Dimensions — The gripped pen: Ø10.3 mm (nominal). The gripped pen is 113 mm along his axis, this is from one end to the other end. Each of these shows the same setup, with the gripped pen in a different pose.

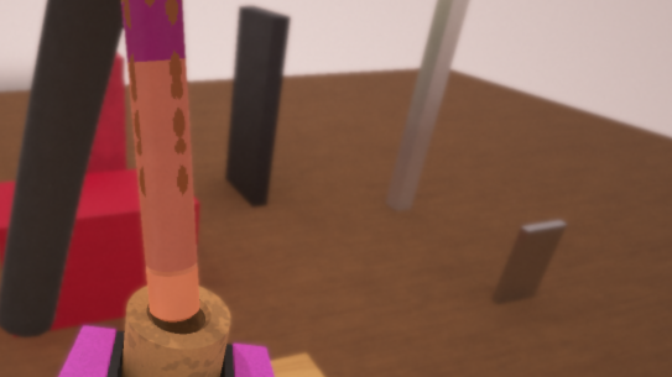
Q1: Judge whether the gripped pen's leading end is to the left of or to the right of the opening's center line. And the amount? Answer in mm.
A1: 0.8 mm left
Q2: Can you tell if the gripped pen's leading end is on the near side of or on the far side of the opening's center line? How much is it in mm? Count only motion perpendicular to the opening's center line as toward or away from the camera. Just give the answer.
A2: 1.5 mm to the near side
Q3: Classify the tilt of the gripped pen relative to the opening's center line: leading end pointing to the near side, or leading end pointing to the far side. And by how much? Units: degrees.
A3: 10° to the near side
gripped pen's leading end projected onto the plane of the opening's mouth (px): (174, 316)

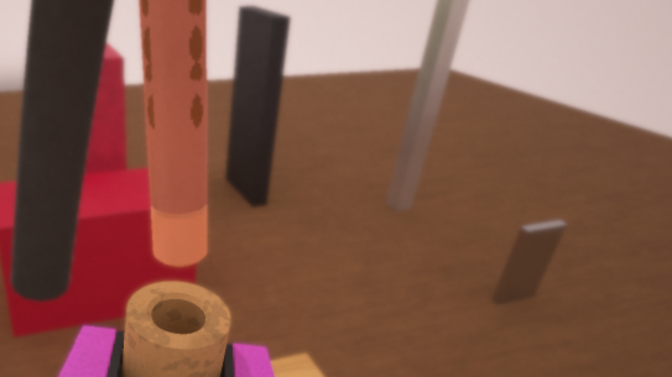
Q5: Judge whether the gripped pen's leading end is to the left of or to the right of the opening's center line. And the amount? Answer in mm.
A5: 1.2 mm left
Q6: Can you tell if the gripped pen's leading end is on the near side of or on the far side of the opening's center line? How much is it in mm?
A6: 2.1 mm to the near side
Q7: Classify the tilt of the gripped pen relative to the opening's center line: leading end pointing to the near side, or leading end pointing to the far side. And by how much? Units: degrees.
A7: 2° to the near side
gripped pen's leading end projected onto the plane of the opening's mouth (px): (172, 317)

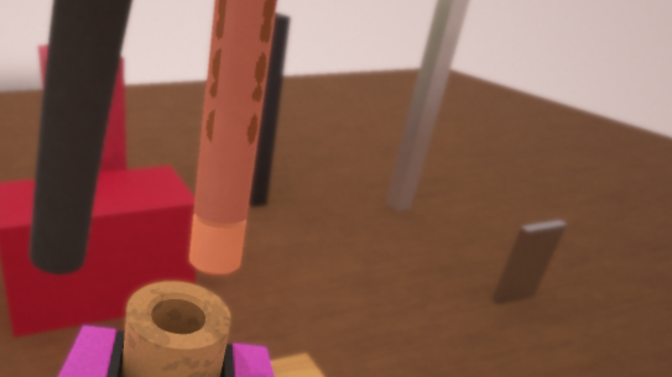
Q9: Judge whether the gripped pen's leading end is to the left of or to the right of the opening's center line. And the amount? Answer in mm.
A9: 5.6 mm right
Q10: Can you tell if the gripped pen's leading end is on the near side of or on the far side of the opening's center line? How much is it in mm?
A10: 2.3 mm to the far side
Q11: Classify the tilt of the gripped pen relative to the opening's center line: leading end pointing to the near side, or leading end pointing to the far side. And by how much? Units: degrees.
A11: 7° to the near side
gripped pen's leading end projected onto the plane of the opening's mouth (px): (206, 309)

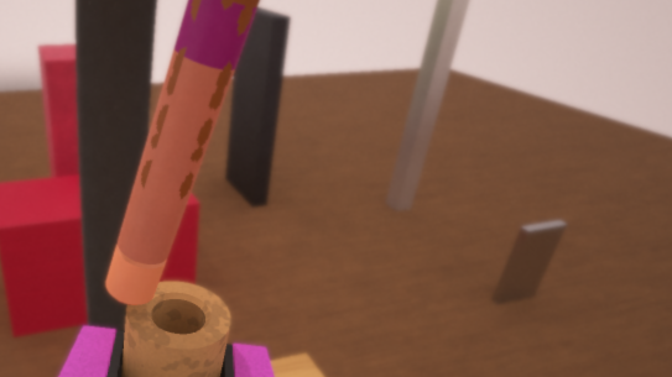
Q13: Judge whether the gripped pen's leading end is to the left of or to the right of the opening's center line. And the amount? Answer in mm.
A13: 10.7 mm left
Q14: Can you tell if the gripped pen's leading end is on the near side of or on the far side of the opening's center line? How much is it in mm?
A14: 0.7 mm to the far side
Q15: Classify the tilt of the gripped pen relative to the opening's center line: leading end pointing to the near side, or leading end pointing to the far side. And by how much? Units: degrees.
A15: 2° to the far side
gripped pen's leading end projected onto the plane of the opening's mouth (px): (128, 304)

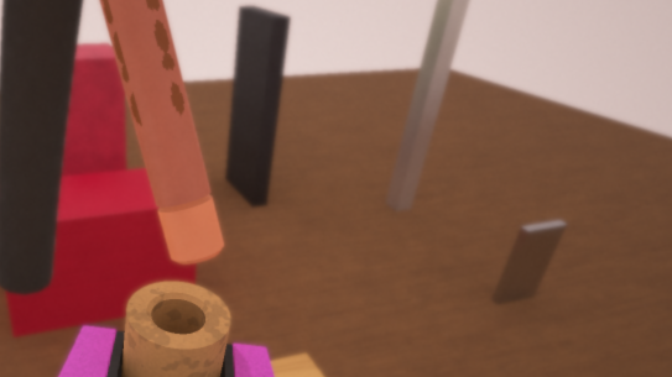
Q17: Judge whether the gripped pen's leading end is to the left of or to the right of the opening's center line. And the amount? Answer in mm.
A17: 2.2 mm right
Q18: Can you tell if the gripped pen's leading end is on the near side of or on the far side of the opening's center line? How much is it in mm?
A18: 3.3 mm to the near side
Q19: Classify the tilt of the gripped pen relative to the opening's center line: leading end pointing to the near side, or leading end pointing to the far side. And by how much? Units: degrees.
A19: 14° to the near side
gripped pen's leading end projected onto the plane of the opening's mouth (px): (188, 324)

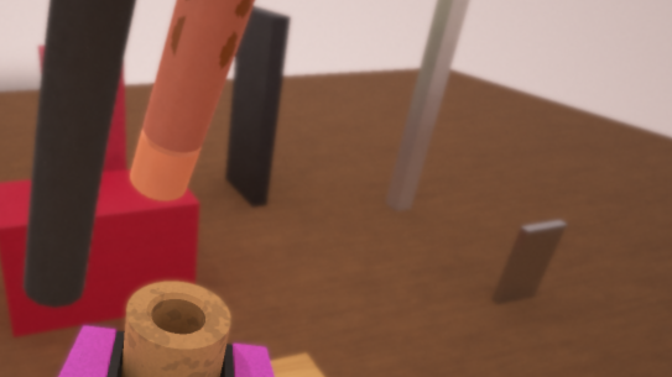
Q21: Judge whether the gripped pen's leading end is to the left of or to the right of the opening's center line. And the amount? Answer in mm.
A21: 7.1 mm left
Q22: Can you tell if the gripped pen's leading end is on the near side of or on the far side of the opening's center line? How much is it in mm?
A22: 1.3 mm to the near side
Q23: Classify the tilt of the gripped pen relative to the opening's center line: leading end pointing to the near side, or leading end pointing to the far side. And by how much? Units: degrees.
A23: 12° to the far side
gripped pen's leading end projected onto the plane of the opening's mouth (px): (144, 312)

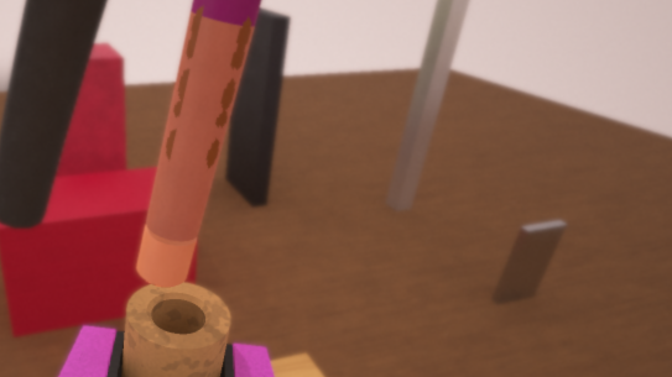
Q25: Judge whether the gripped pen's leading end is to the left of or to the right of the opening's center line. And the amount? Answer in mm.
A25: 4.6 mm left
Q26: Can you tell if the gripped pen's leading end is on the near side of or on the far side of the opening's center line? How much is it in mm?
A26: 0.1 mm to the far side
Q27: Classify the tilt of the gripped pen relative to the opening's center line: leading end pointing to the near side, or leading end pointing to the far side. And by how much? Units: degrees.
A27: 1° to the near side
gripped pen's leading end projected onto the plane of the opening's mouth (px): (156, 309)

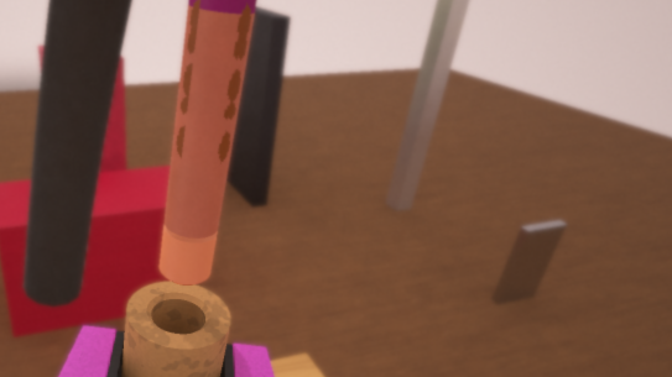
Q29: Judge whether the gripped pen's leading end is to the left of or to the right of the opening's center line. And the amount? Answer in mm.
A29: 0.0 mm
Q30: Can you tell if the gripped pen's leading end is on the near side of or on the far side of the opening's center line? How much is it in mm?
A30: 0.0 mm
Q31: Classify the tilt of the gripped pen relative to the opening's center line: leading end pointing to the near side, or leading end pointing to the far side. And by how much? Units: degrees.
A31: 0°
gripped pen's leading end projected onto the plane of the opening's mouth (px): (178, 312)
